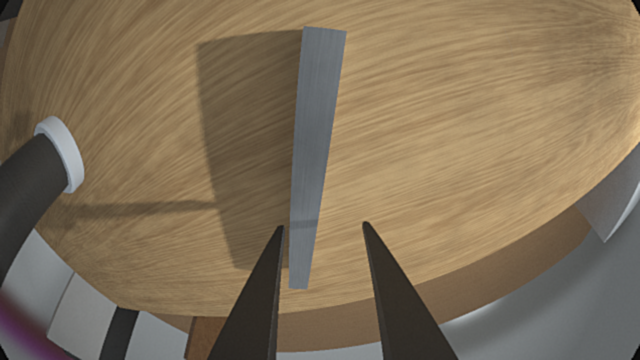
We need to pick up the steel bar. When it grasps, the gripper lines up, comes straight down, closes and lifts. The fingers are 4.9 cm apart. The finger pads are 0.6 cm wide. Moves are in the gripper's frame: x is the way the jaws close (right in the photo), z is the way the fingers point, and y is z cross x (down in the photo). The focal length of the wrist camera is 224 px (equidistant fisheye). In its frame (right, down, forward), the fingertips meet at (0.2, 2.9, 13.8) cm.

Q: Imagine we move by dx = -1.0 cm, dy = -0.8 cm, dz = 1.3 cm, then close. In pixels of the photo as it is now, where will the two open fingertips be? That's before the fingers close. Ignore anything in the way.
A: (270, 204) and (345, 201)

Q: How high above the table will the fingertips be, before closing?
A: 1.9 cm

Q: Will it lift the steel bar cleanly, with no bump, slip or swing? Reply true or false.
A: true

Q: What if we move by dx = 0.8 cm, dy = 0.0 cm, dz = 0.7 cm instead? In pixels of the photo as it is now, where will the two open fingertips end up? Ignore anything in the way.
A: (297, 219) and (372, 215)

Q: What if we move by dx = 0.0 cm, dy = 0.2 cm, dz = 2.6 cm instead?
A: (288, 202) and (356, 198)

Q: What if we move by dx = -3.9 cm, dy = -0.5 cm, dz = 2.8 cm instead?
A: (236, 195) and (301, 192)
